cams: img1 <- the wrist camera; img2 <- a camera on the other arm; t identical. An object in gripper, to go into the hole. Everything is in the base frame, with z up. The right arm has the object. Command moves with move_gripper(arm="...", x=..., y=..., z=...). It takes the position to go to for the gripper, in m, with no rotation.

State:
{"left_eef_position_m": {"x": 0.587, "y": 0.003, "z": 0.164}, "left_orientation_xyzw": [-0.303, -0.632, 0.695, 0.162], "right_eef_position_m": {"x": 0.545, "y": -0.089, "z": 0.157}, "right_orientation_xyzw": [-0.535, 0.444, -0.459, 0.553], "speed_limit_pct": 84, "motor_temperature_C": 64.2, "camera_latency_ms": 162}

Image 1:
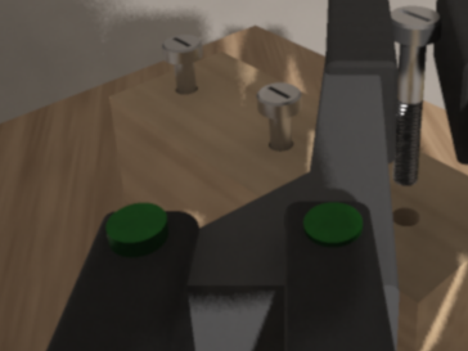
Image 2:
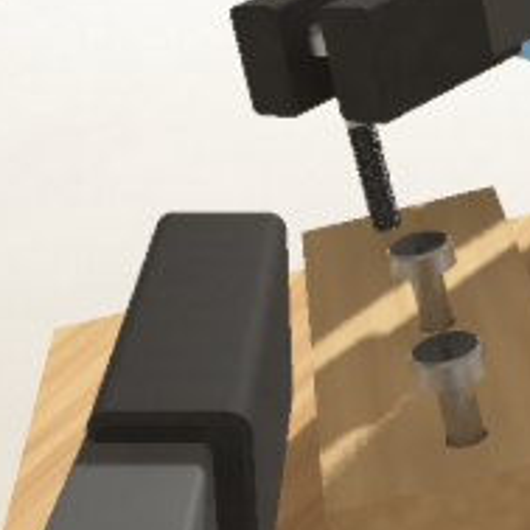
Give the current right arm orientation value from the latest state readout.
[-0.535, 0.444, -0.459, 0.553]
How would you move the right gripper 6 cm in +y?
move_gripper(arm="right", x=0.545, y=-0.029, z=0.157)
